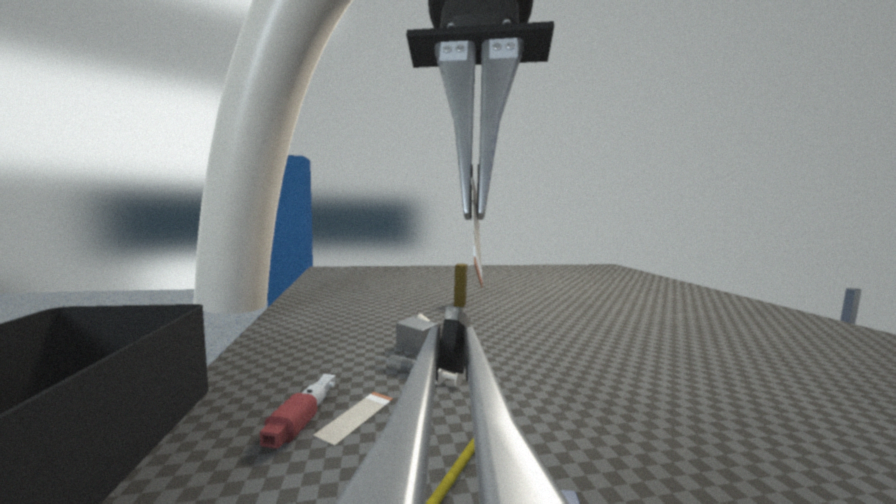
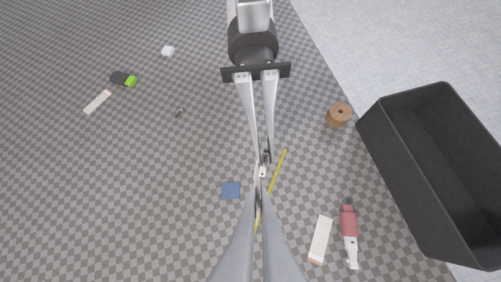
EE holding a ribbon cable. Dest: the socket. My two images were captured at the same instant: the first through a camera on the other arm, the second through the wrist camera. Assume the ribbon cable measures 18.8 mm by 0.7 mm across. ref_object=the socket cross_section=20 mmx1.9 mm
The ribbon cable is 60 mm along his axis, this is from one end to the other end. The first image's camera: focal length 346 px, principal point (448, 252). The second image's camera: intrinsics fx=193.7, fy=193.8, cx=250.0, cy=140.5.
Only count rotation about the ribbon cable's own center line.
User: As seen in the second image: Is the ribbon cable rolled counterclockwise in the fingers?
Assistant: No

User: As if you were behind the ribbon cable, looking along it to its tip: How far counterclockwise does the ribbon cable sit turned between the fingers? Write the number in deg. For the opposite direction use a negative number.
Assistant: -9

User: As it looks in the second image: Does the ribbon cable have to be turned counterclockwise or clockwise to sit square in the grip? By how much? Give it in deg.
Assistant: Counterclockwise, 9 degrees

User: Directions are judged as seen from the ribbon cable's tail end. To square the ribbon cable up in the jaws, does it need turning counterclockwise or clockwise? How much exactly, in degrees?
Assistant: Counterclockwise, 9 degrees

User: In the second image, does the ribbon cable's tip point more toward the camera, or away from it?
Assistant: Away
